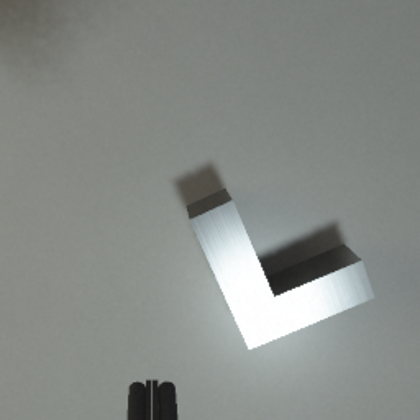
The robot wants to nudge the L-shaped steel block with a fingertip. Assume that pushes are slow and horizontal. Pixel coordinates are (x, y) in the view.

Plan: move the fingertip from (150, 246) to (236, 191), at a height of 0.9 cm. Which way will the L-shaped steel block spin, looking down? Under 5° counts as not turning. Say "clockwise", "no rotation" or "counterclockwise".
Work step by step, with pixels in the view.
In the view, it goes mostly right.
The center of mass is at (267, 276). Projected to the push's height, it's at (265, 272).
The push's line passes above the center of mass.
Pushing right, above the center of mass, turns it clockwise.
Answer: clockwise
